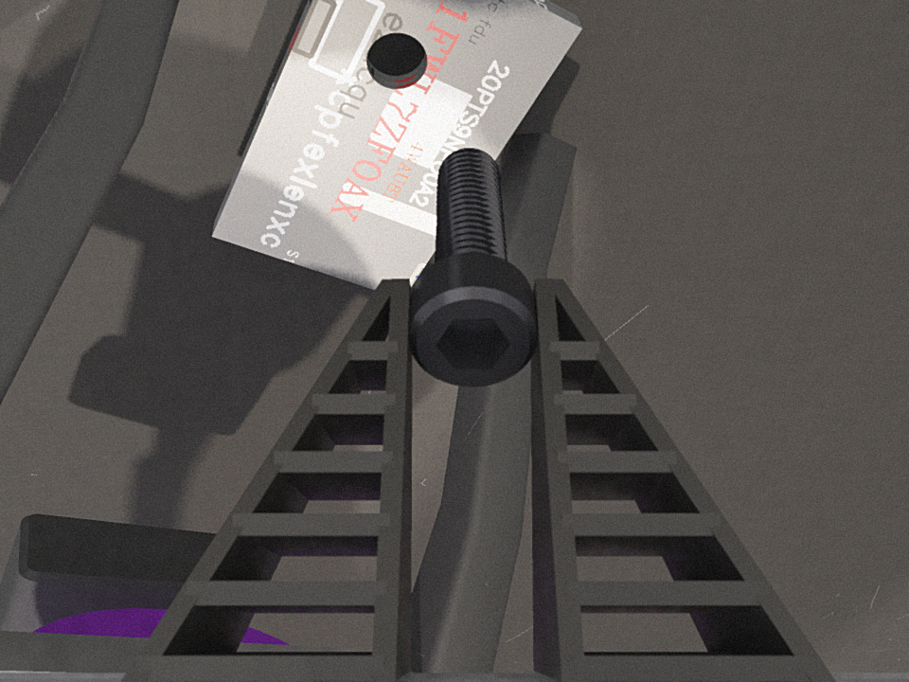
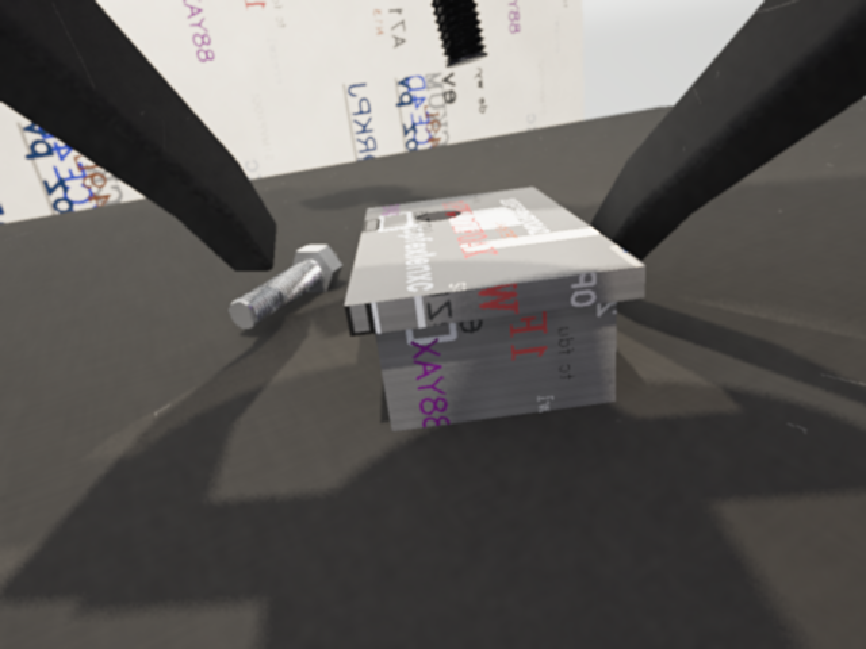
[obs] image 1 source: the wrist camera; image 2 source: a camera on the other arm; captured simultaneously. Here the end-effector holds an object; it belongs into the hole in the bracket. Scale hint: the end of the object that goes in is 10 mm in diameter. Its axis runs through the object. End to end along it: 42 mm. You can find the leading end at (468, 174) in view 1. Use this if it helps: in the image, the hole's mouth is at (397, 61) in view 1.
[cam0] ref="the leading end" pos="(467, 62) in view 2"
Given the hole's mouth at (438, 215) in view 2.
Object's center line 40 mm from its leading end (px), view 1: (472, 332)
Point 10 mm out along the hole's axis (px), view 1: (399, 90)
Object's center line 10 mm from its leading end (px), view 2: (455, 11)
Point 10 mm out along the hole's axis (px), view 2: (433, 172)
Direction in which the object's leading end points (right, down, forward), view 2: [0.26, 0.91, 0.33]
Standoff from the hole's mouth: 32 mm
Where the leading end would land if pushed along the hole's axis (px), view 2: (479, 208)
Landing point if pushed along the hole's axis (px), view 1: (451, 74)
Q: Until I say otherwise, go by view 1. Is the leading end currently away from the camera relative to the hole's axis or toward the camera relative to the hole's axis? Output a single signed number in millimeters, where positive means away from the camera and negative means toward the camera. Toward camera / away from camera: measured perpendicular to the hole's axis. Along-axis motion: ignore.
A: 4
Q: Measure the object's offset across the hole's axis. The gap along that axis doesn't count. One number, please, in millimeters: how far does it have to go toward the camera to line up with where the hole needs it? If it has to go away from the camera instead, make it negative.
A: +4 mm
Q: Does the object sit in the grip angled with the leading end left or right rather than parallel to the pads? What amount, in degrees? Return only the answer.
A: 0°
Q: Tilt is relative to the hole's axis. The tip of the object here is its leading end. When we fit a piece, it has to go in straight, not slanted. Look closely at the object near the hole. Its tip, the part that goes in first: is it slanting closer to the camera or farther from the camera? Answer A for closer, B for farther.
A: B
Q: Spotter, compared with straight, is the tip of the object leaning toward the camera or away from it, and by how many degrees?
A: Away from the camera, 8°
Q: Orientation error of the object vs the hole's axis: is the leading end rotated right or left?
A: Right
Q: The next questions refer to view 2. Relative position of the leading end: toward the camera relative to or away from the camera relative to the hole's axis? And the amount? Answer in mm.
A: Away, 3 mm
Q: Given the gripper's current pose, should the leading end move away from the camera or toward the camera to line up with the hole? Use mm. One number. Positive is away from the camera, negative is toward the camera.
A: -3
